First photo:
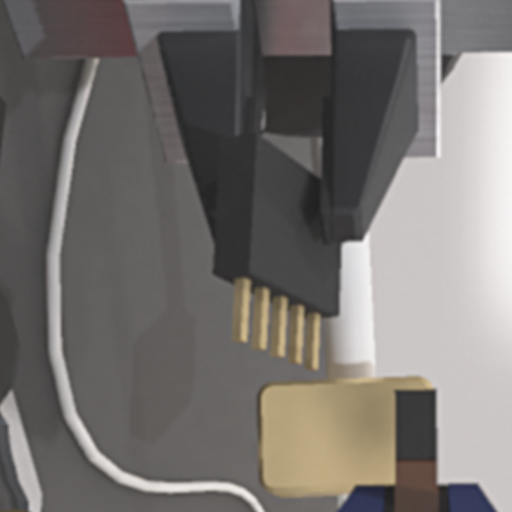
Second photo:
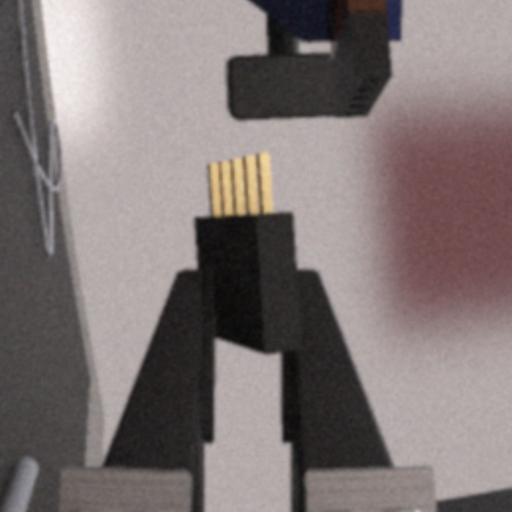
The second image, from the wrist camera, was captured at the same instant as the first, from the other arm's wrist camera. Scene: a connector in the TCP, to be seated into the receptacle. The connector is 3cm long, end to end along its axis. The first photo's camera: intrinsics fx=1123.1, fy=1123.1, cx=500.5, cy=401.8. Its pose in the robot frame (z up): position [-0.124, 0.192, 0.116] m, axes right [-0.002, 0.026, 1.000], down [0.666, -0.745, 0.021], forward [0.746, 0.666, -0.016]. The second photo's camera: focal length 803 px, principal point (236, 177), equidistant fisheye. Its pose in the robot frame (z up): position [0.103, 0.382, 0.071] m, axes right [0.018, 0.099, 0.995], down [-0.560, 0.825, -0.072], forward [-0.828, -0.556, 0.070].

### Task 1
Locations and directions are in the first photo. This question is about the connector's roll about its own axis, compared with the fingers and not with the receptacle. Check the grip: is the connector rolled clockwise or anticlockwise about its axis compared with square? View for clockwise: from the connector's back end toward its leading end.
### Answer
clockwise
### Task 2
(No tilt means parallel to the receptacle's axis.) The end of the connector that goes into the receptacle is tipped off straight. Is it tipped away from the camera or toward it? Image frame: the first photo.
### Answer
away
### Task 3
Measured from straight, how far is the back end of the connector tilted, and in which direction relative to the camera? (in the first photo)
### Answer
7°, toward the camera
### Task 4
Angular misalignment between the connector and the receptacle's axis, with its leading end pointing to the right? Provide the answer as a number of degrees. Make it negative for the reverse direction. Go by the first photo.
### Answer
-2
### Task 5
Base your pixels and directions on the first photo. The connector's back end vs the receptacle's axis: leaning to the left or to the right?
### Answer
right
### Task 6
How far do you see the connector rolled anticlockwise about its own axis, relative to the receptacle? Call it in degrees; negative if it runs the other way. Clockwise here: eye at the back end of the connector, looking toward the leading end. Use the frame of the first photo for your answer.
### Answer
-24
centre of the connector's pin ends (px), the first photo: (277, 356)
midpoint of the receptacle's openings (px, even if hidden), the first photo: (416, 416)
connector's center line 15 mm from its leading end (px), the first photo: (281, 259)
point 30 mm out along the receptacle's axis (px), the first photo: (415, 234)
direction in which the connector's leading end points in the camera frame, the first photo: [-0.01, 0.98, -0.18]
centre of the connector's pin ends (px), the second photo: (235, 159)
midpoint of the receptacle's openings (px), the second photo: (361, 98)
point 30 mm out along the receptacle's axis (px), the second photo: (370, 283)
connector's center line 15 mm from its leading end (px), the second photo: (241, 251)
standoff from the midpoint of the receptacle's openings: 9 mm
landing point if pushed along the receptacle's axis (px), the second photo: (234, 104)
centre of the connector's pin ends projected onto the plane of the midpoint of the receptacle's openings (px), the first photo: (275, 414)
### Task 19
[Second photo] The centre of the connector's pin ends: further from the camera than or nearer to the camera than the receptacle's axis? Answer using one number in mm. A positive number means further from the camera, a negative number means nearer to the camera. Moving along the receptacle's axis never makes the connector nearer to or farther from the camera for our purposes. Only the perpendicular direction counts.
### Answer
0
